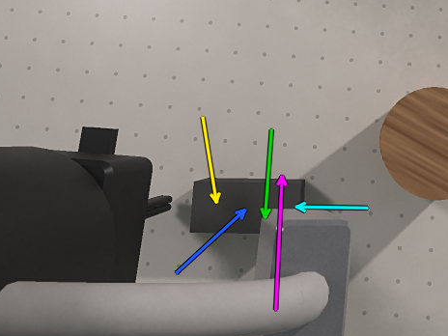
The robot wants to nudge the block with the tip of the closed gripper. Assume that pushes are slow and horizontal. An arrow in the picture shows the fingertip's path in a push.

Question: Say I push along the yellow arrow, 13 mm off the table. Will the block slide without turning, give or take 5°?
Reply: No.
